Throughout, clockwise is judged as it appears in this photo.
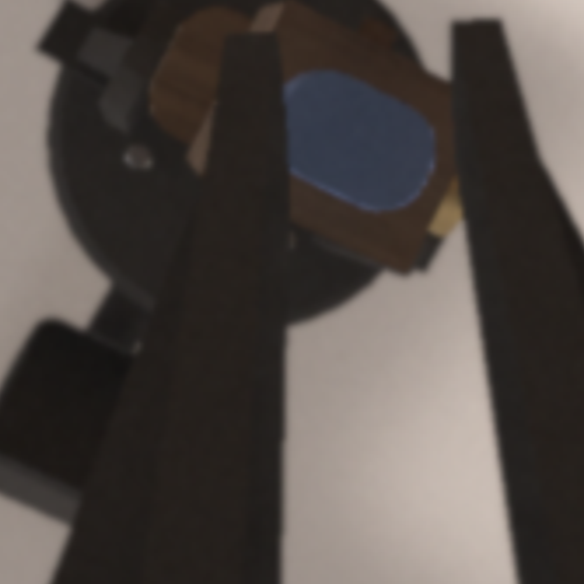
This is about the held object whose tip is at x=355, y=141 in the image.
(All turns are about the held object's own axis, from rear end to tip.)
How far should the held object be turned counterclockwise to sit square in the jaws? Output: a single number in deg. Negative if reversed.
-4
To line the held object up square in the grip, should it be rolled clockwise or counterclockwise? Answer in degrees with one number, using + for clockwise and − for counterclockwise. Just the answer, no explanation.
4
